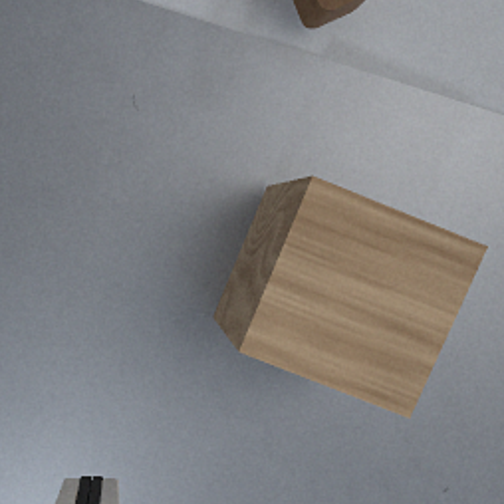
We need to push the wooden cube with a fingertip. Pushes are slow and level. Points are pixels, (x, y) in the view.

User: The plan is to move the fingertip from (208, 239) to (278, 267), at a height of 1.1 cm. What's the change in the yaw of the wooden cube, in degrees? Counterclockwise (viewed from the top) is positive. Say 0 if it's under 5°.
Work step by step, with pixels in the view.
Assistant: In the view, it goes mostly right.
The center of mass is at (329, 287). Projected to the push's height, it's at (312, 281).
The push's line passes through the center of mass.
Pushing right, through the center of mass, slides it with almost no turn.
Answer: 0
